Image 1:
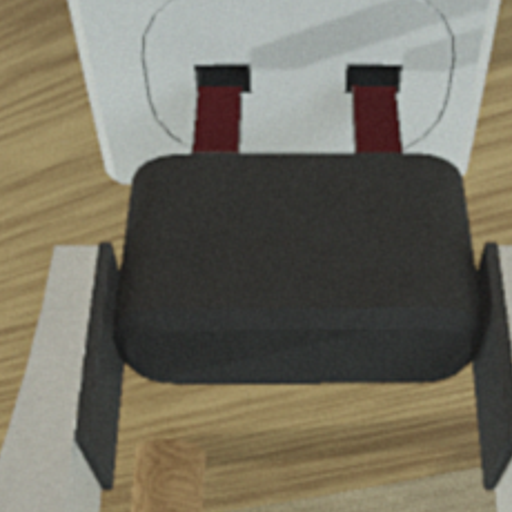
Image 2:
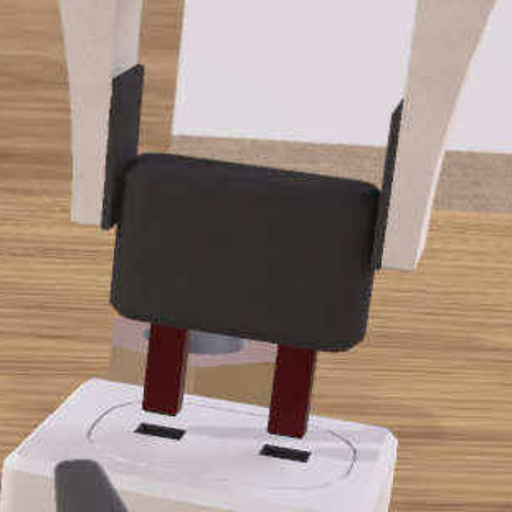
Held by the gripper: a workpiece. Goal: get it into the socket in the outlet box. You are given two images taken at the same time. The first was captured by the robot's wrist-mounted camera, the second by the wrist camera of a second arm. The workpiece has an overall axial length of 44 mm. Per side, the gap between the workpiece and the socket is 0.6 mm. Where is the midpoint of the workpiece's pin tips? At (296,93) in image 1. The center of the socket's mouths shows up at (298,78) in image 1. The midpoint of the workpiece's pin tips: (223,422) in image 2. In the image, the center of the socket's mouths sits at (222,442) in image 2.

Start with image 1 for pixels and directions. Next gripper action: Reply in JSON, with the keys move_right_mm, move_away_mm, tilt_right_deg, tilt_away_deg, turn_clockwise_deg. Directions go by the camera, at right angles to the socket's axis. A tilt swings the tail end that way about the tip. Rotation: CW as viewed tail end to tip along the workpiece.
{"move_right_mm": 0.2, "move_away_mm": 0.2, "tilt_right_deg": 0, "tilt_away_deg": 0, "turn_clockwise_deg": 0}
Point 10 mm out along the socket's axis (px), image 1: (298,127)
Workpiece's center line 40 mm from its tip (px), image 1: (298,331)
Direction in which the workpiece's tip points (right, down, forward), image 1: [-0.01, -0.83, 0.56]
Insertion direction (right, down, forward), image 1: [0.00, -0.82, 0.57]
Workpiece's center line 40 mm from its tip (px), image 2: (251,194)
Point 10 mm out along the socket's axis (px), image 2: (228,387)
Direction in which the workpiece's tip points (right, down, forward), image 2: [-0.08, 0.94, 0.32]
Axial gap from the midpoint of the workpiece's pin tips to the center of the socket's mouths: 3.5 mm
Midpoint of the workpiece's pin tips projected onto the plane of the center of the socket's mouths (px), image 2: (221,441)
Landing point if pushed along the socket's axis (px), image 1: (296,77)
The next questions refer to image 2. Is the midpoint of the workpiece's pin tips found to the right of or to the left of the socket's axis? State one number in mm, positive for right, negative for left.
-0.2
